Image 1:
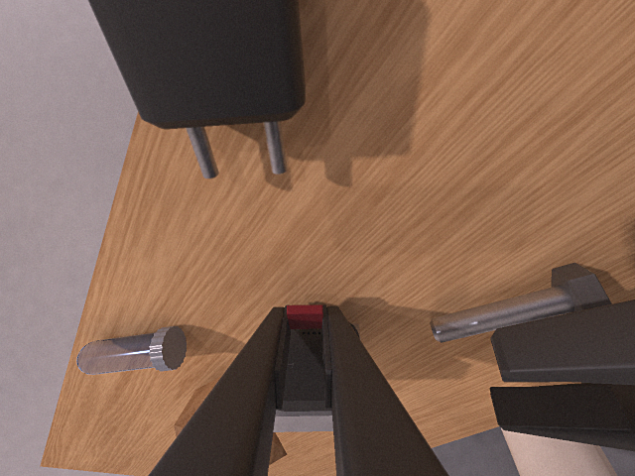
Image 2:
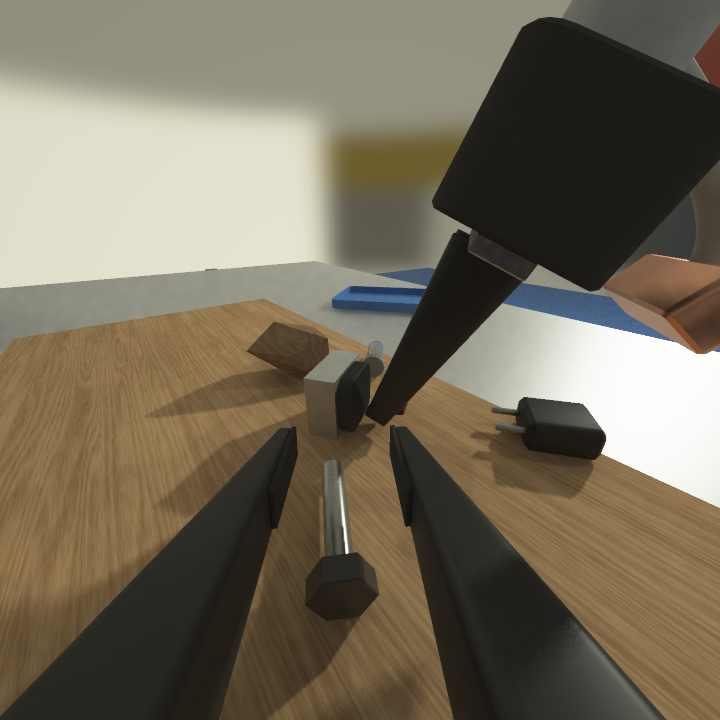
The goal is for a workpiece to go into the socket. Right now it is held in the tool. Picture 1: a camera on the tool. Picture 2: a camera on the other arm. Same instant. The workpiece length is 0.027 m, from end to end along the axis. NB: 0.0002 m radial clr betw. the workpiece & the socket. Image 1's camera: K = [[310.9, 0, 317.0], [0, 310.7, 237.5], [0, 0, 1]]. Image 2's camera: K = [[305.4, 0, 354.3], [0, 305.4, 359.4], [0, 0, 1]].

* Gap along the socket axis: 3.1 mm
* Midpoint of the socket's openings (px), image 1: [314, 333]
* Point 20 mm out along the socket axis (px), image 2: [390, 416]
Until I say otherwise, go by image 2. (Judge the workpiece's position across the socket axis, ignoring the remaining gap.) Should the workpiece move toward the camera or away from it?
toward
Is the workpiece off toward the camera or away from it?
away
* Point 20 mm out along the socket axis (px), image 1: [314, 307]
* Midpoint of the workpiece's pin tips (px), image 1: [306, 329]
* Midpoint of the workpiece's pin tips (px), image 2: [367, 408]
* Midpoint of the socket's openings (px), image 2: [361, 410]
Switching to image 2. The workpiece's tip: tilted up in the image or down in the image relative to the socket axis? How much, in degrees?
Down, 12°
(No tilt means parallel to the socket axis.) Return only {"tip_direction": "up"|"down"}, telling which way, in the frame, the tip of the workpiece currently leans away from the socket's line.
{"tip_direction": "down"}
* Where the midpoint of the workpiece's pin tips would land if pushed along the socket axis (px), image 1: [306, 333]
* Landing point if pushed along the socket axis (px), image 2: [362, 408]
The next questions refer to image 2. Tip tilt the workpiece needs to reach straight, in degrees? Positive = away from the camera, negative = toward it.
-9°
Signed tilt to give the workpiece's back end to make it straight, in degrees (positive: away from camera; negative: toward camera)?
+9°
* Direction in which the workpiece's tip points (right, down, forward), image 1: [-0.01, 0.53, 0.85]
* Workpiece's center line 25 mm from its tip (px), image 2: [402, 406]
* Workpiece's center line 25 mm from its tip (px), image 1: [304, 310]
